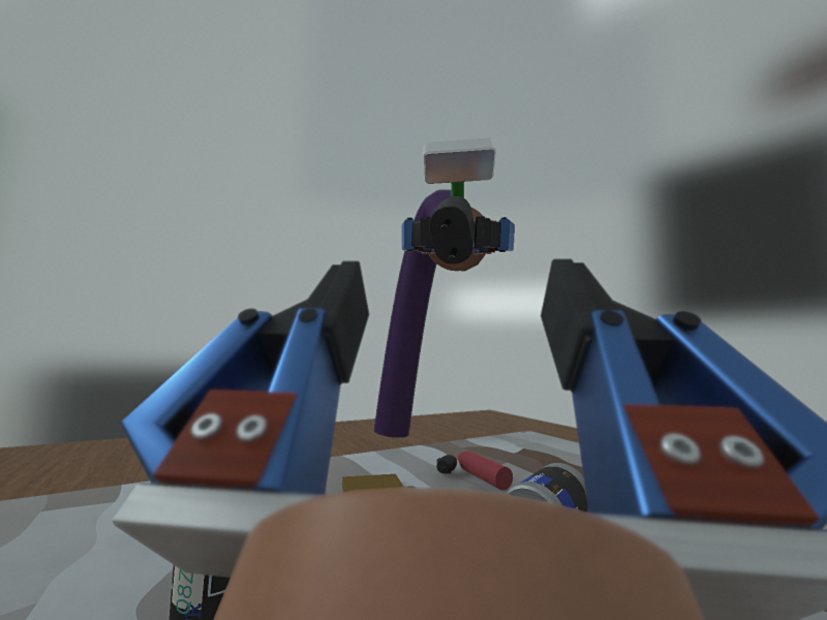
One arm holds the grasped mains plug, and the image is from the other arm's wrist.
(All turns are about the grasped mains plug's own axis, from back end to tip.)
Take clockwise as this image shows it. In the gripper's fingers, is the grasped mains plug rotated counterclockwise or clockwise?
counterclockwise
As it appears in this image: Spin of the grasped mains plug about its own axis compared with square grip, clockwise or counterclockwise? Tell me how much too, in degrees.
counterclockwise, 14 deg
